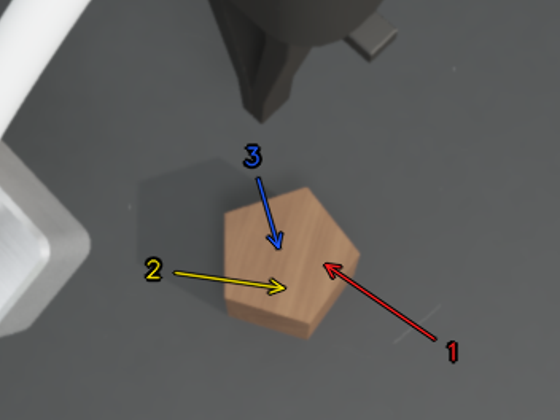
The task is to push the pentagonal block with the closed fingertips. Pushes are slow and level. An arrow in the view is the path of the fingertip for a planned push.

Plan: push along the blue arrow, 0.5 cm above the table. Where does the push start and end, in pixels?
From (258, 178) to (278, 247)

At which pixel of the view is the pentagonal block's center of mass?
(284, 265)

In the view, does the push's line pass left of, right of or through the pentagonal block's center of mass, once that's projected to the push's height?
Through it

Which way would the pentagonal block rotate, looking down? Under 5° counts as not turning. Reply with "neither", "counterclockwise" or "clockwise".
neither
